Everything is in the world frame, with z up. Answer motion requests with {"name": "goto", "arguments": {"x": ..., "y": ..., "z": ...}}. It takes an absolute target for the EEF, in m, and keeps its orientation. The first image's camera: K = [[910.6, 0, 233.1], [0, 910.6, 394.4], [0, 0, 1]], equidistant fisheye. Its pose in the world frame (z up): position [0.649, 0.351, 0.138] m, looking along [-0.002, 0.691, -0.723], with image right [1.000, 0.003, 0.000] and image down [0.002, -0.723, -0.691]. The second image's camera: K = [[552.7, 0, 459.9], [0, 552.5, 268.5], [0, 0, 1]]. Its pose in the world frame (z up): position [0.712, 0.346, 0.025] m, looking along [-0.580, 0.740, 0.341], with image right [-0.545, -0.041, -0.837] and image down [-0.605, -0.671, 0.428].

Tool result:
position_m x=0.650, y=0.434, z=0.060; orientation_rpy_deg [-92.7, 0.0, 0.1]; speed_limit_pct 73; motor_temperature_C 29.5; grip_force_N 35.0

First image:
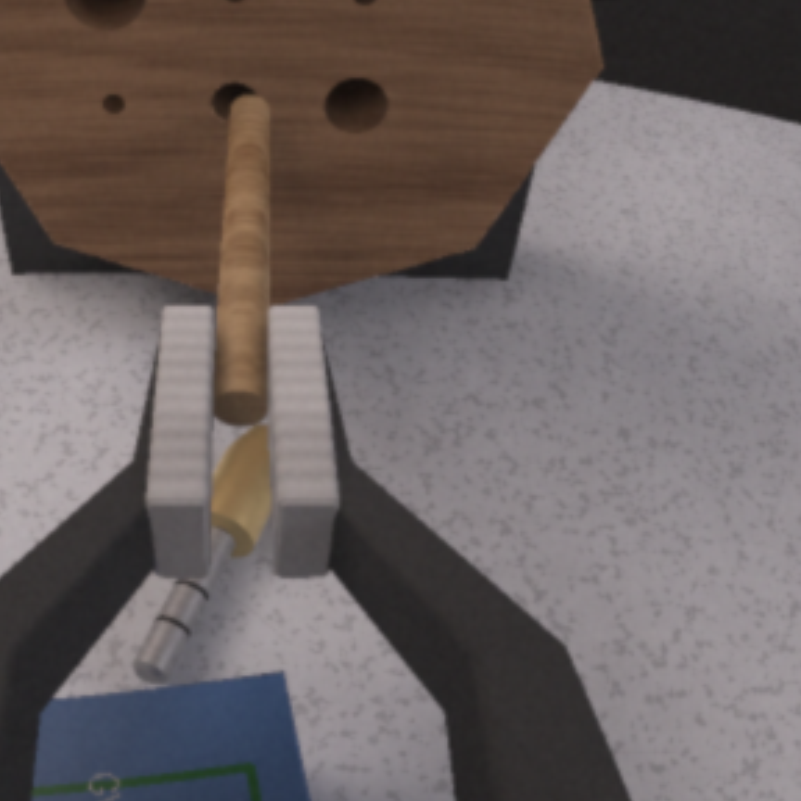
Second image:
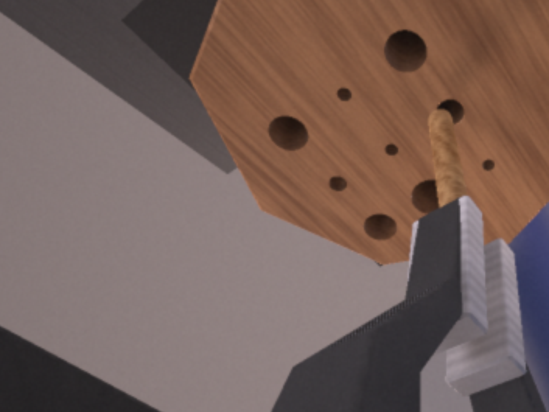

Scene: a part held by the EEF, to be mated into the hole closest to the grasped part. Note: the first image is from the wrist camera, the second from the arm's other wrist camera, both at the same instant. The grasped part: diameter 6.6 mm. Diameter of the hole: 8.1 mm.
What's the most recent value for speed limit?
73%
